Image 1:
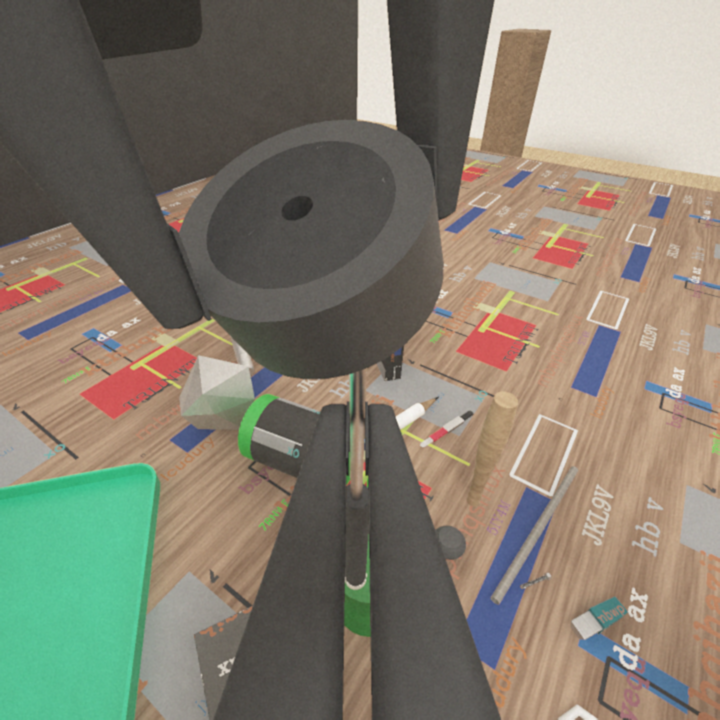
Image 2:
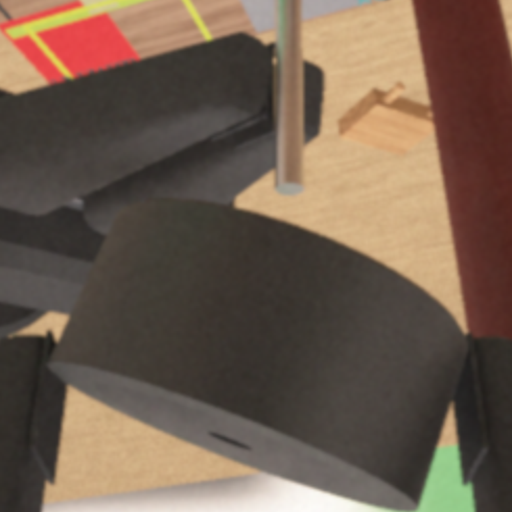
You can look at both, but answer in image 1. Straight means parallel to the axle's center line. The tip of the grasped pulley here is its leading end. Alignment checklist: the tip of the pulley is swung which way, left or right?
right
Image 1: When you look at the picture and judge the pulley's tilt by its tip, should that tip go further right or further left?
The tip should go further left.
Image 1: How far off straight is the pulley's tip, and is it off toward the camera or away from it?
14°, away from the camera
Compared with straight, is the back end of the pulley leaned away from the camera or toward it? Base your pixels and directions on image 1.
Toward the camera
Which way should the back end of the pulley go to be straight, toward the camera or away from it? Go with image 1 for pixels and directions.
Away from the camera, by 14°.
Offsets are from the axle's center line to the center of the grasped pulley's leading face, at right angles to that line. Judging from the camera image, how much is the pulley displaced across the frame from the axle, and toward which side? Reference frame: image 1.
5.5 mm toward the left
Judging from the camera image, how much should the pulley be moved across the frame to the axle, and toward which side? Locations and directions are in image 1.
5.5 mm toward the right
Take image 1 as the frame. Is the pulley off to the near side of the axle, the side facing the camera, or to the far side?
far
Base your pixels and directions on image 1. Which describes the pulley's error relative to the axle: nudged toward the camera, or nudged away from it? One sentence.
It's nudged away from the camera.
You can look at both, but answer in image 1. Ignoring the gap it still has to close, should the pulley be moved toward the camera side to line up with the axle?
Yes
